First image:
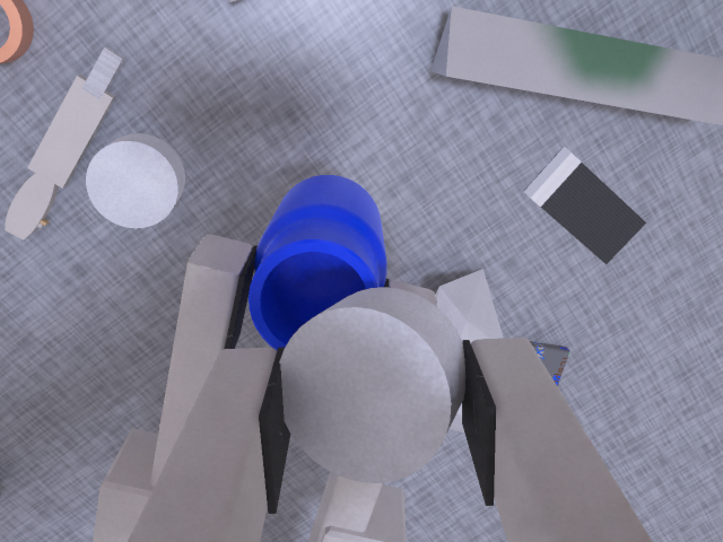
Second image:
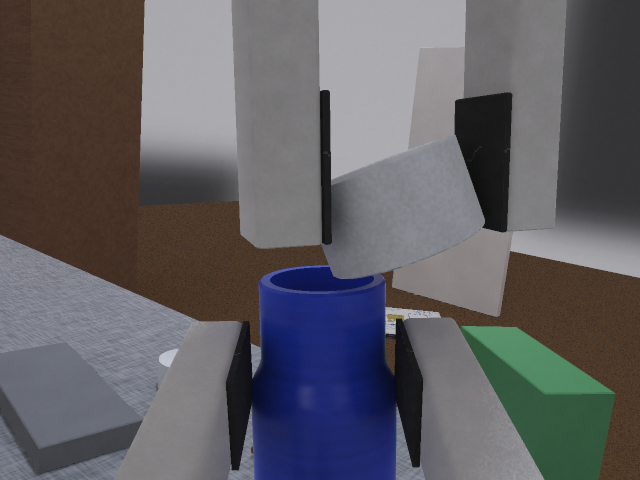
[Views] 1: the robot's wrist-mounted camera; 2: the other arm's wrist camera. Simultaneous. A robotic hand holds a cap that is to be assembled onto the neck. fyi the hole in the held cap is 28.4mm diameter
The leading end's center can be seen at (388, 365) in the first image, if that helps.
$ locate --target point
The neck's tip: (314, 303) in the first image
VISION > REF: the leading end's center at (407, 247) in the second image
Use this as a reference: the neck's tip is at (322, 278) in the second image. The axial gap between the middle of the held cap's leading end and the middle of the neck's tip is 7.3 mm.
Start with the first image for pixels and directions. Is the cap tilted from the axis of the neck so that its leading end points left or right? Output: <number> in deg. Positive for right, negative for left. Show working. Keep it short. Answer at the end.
Leading end at (388, 365)
10 mm back along its center line: (373, 382)
If it were straight, that would be at (391, 390)
The difference has a component of 18.2 px left
At about 5.55 px/mm, that's 18.2 / 5.55 = 3.3 mm
Its back end leans asin(3.3 / 10) = 19° that way, so its leading end points right
Answer: 19

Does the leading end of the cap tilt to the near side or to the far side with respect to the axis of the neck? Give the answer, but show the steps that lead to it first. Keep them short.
Leading end at (388, 365)
10 mm back along its center line: (373, 382)
If it were straight, that would be at (391, 390)
The difference has a component of 5.4 px to the near side
At about 4.99 px/mm, that's 5.4 / 4.99 = 1.1 mm
Its back end leans asin(1.1 / 10) = 6° that way, so its leading end points to the far side
Answer: Far side

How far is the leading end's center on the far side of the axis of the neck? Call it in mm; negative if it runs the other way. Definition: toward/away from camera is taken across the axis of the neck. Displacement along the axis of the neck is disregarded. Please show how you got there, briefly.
The first image: leading end at (388, 365), neck at (314, 303)
The second image: leading end at (407, 247), neck at (322, 278)
Let g be the gap along the axis, d the offset away from the first image's camera, and s the offset to the right in the first image
s ≈ 15.0 mm
In the first image it looks 9.2 mm out along the axis: 0.36 g + 0.92 d - 0.15 s = 9.2
In the second image it looks 5.8 mm out along the axis: 0.97 g - 0.22 d + 0.05 s = 5.8
Solving: g = 7.4 mm, d = 9.6 mm
Answer: 9.6

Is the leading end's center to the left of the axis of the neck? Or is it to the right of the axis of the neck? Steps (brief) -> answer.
Leading end at (388, 365), neck at (314, 303)
Gap along the axis ≈ 7.3 mm
Pushed straight on, it lands at (387, 349)
Its miss has a component of 74.1 px right
Scale that way ≈ 4.93 px/mm
Offset = 74.1 / 4.93 = 15.0 mm
Answer: Right
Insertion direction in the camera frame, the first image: [0.00, -0.30, 0.95]
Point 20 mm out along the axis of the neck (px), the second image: (320, 182)
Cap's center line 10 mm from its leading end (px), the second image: (389, 200)
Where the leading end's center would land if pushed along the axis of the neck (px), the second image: (406, 283)
